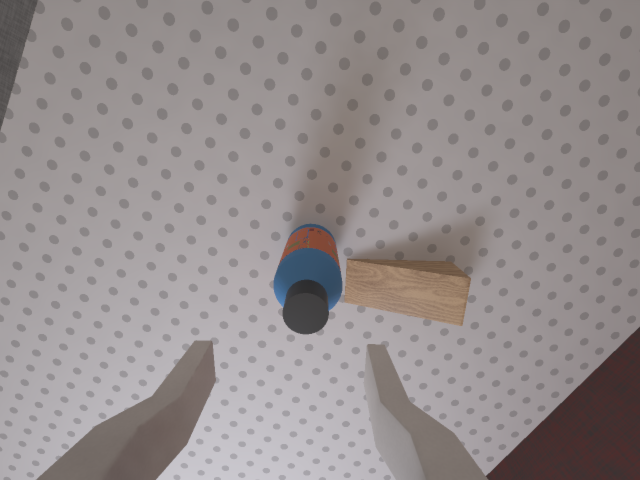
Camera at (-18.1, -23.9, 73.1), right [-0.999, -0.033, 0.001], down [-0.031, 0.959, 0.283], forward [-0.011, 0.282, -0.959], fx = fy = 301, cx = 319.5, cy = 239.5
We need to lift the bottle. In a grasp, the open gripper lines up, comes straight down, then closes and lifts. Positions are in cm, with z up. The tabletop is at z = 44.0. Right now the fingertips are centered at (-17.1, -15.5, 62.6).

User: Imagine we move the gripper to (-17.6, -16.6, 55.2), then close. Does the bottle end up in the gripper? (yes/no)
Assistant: no

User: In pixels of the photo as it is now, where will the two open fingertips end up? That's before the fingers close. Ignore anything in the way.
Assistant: (260, 268) and (357, 270)

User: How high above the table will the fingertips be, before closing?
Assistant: 11.2 cm

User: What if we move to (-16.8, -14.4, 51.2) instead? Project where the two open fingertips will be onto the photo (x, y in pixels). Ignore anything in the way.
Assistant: (259, 275) and (338, 277)

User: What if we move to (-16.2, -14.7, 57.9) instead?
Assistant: (226, 316) and (335, 318)

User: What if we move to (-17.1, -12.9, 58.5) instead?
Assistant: (241, 351) and (351, 353)

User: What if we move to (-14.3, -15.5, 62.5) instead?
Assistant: (146, 358) and (296, 361)

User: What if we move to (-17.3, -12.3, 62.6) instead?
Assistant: (222, 422) and (363, 425)

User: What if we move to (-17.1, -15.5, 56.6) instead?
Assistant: (247, 295) and (350, 297)

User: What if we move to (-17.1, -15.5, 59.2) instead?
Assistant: (236, 317) and (355, 319)

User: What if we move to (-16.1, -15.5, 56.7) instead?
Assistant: (229, 295) and (333, 297)
